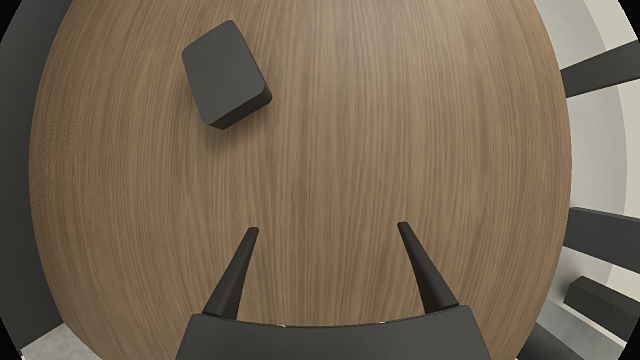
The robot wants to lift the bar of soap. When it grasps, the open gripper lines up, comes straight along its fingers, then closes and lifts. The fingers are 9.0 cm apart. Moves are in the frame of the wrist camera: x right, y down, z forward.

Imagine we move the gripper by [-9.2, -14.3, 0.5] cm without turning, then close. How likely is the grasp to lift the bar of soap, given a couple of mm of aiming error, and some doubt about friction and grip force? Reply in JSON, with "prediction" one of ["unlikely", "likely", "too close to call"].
{"prediction": "too close to call"}
